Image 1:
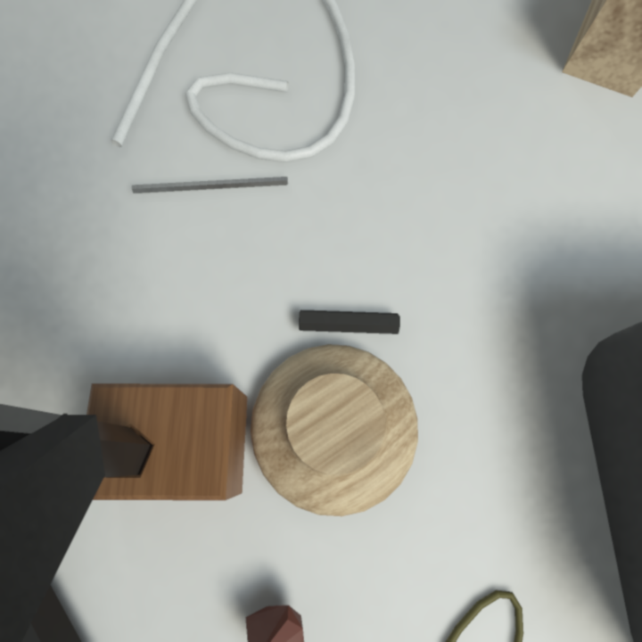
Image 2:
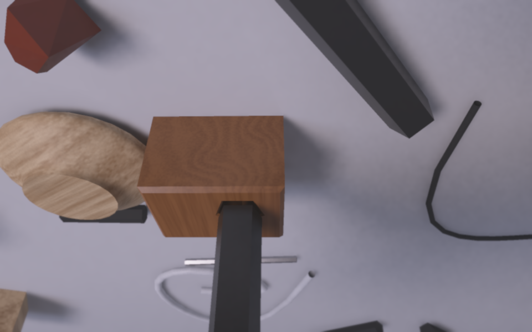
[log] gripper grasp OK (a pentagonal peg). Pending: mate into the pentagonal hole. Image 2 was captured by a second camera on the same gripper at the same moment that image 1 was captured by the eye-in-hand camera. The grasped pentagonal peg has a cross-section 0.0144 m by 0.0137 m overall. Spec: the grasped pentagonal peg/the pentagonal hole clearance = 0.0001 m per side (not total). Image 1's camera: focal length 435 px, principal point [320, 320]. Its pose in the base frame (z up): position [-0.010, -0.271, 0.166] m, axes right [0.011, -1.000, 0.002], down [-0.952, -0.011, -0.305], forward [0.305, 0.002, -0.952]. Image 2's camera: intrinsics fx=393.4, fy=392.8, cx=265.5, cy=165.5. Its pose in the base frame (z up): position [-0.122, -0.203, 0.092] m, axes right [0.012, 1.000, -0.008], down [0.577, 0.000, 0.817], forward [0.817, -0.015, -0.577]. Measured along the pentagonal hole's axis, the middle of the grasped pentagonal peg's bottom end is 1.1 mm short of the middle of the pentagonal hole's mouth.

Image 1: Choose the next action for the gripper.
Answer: It's lined up and straight, so slide it straight in.
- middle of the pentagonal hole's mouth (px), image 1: [126, 453]
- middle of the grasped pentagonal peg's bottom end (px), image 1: [124, 453]
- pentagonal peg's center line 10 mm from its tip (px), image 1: [108, 452]
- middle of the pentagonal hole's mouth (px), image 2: [239, 211]
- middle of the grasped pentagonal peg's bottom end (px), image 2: [239, 214]
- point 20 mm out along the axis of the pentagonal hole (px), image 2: [236, 271]
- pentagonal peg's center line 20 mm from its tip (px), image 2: [236, 274]
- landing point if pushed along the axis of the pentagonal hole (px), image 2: [239, 211]
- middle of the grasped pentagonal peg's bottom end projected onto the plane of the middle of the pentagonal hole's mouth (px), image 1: [126, 453]
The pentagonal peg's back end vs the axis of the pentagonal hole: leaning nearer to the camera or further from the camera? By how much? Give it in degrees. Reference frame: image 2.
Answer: further, 0.1°
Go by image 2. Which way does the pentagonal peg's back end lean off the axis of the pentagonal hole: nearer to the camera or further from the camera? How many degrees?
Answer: further, 0.1°
